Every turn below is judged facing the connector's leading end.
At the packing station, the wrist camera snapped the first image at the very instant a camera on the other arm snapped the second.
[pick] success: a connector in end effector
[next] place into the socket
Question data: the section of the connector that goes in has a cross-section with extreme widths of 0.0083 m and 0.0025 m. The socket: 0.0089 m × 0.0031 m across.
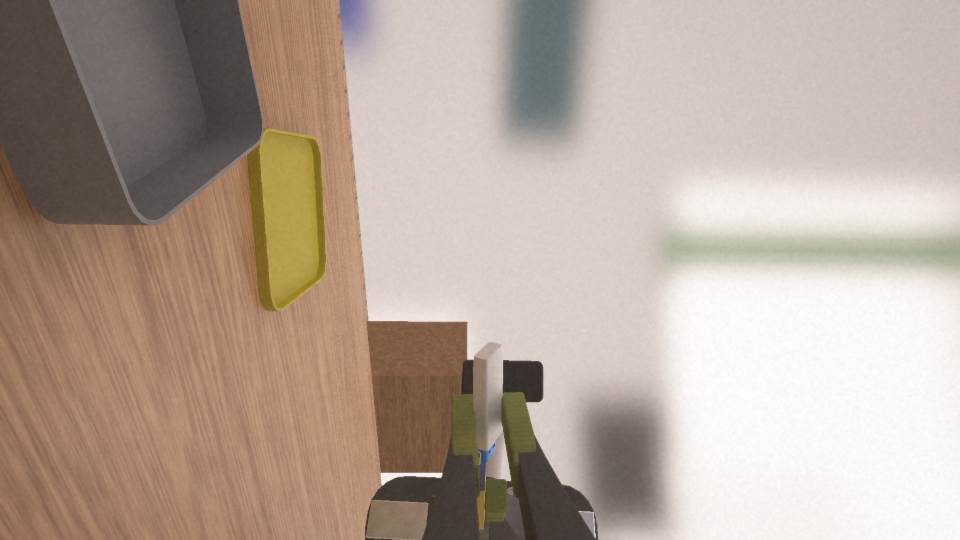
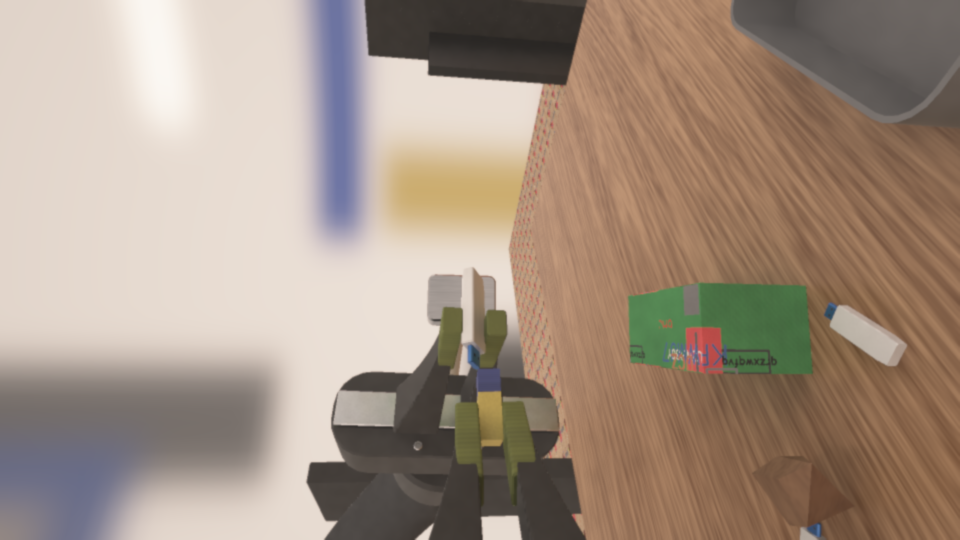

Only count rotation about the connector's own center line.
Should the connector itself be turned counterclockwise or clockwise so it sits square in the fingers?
clockwise

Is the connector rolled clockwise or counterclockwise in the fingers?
counterclockwise
